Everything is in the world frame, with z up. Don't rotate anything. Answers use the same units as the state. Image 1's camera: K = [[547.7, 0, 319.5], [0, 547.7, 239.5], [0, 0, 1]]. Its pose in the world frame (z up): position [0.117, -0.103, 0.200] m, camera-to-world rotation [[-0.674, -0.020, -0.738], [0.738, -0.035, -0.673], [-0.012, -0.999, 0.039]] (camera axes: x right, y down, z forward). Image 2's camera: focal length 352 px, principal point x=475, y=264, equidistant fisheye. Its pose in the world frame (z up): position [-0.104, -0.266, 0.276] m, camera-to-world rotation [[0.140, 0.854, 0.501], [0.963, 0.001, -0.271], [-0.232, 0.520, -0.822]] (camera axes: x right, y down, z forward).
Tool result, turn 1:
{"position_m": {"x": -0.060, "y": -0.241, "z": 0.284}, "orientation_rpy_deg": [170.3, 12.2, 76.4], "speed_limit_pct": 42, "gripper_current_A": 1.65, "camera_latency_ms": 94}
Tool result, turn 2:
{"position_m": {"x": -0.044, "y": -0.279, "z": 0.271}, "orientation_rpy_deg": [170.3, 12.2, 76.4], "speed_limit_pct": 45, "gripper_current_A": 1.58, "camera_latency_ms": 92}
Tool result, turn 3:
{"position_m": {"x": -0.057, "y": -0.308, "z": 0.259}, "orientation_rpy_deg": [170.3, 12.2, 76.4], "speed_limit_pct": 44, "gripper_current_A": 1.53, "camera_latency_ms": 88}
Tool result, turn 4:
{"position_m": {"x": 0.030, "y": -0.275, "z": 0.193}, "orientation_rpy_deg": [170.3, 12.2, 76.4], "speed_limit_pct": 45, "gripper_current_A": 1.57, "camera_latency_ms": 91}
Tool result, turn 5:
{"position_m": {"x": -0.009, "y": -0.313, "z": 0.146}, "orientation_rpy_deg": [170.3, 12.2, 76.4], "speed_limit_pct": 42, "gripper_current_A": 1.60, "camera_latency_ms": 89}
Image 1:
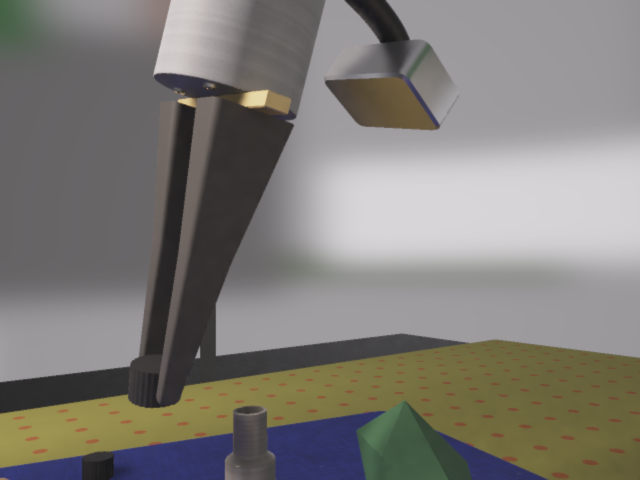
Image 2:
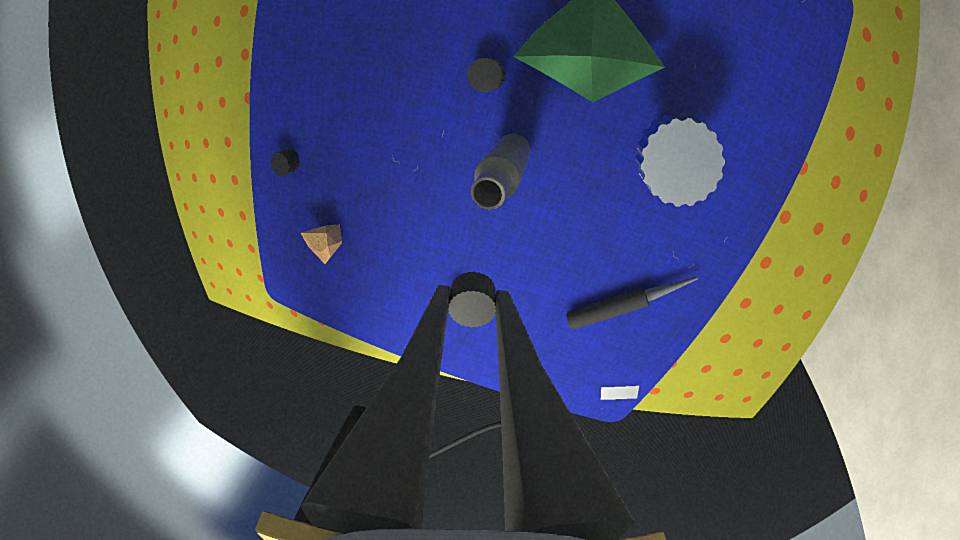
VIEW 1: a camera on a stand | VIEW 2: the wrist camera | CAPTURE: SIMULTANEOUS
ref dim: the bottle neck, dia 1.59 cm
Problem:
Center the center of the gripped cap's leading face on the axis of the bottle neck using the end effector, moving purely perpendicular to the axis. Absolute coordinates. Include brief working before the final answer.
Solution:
Now at {"x": -0.009, "y": -0.313, "z": 0.146}
Move by {"x": -0.044, "y": 0.010, "z": 0.000}
x: -0.009 - 0.044 = -0.053
y: -0.313 + 0.010 = -0.303
z: 0.146 + 0.000 = 0.146
Answer: {"x": -0.053, "y": -0.303, "z": 0.146}
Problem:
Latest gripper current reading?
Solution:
1.60 A
